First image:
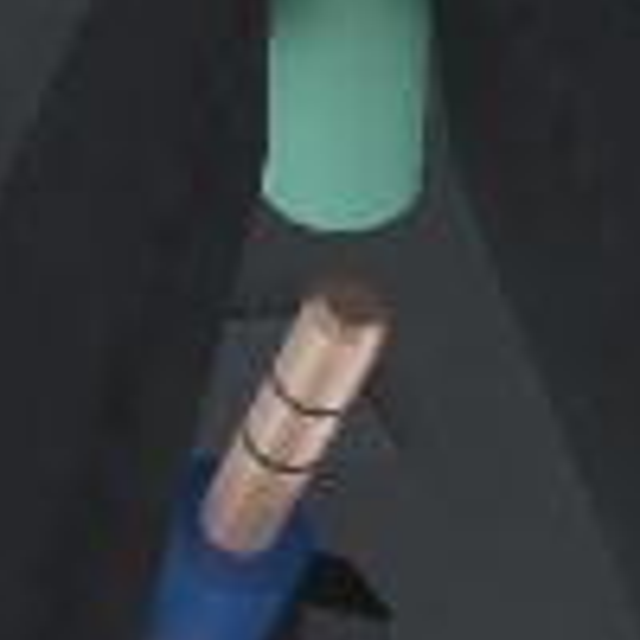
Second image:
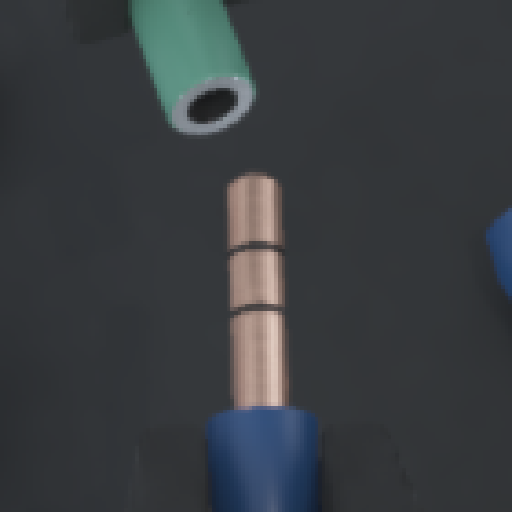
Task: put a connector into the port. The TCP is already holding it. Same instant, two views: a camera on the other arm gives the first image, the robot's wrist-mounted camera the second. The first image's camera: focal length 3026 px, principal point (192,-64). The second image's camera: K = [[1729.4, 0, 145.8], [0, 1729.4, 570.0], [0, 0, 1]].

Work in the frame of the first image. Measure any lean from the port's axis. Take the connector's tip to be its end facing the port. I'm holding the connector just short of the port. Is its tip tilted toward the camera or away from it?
Toward the camera.
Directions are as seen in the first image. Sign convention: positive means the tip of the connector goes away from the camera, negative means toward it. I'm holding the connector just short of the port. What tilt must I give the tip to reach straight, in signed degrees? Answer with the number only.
7.1
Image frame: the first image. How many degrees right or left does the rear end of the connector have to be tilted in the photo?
16.4° right.
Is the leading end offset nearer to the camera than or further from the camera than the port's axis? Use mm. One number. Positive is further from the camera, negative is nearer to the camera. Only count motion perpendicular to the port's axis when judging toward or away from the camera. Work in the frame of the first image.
0.0
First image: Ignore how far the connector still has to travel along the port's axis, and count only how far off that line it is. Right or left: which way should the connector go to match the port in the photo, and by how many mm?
Left, 1.4 mm
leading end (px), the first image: (353,303)
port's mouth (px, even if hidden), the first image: (339,179)
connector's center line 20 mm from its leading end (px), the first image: (272,455)
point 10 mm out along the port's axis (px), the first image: (335,283)
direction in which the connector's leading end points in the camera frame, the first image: [0.27, -0.67, -0.69]
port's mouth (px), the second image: (212,106)
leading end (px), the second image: (253,182)
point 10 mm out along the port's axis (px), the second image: (237,172)
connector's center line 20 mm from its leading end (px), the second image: (259,341)
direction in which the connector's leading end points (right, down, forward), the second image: [-0.02, -0.97, 0.23]
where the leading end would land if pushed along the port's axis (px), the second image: (223,102)
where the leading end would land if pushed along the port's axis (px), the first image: (359,180)
